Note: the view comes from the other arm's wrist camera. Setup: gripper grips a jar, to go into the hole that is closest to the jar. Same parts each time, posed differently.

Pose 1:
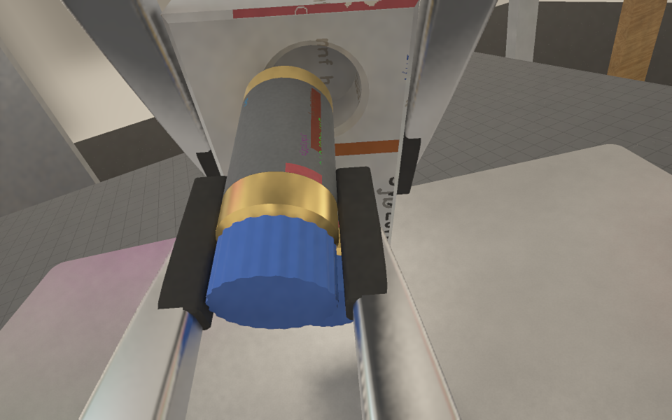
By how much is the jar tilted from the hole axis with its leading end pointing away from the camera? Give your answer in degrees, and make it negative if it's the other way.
-4
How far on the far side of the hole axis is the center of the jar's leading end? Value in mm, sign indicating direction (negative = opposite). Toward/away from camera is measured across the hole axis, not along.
1.4
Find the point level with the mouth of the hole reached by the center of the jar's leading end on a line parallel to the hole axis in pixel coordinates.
(289, 99)

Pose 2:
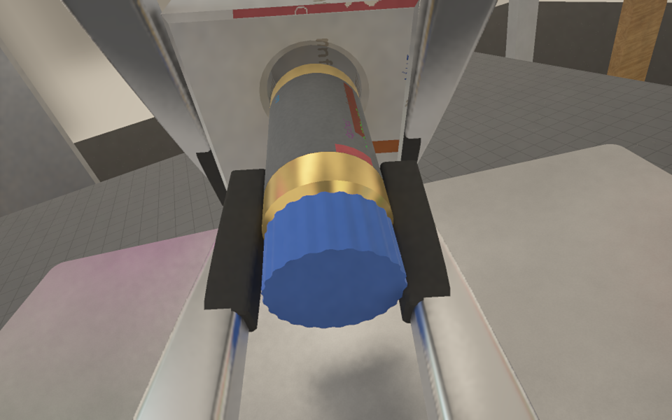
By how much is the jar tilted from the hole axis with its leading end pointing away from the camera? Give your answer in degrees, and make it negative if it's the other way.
2
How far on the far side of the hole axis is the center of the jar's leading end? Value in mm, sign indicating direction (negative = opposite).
0.2
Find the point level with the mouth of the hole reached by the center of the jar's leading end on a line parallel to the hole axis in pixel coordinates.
(314, 96)

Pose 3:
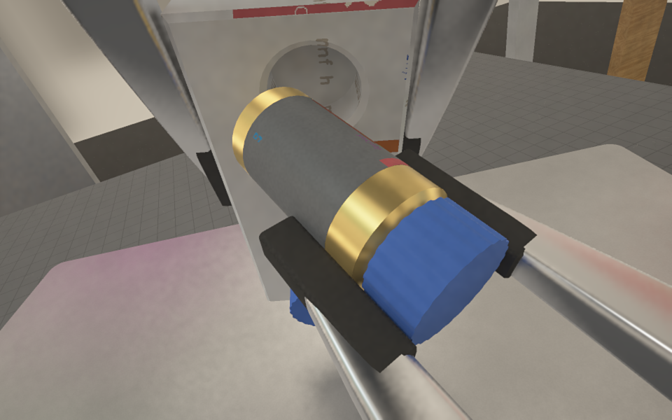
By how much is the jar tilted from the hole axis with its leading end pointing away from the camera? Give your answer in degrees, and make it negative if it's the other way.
6
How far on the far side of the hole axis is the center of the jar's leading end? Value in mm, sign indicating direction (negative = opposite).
2.4
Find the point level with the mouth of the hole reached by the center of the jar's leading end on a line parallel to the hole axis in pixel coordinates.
(276, 100)
